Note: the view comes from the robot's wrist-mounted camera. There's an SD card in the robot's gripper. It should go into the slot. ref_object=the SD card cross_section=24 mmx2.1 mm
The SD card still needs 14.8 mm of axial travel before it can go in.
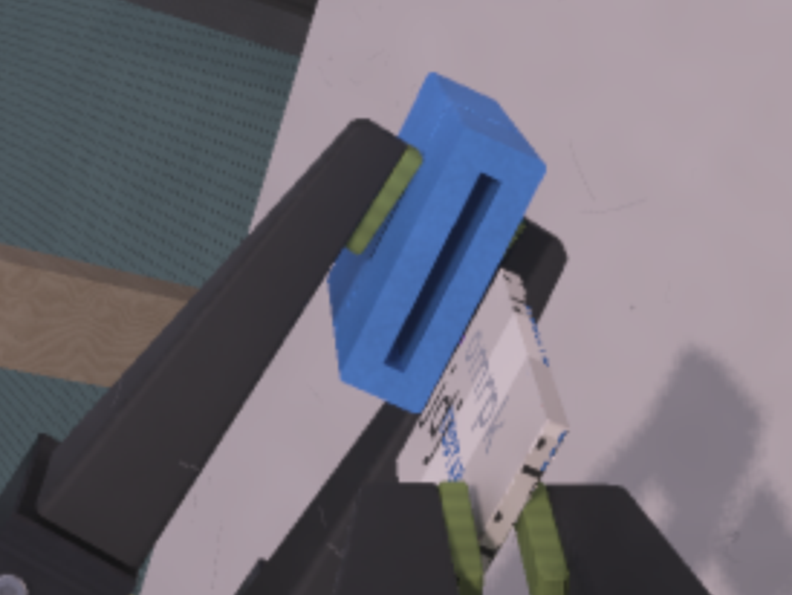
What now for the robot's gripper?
Tilt the SD card's tail end 3° to the right and 4° nearer to the camera, pivoting on its leading end. Shift the SD card 1.9 mm to the right and 5.3 mm nearer to the camera. Then push it straight in.
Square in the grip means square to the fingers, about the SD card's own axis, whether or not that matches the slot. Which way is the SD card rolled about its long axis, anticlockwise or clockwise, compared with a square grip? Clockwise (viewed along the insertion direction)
clockwise
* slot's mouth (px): (441, 274)
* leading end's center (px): (456, 369)
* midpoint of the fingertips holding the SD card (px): (490, 501)
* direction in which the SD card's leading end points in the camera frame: [0.01, -0.32, 0.95]
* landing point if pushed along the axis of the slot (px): (440, 321)
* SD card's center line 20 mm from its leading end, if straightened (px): (483, 450)
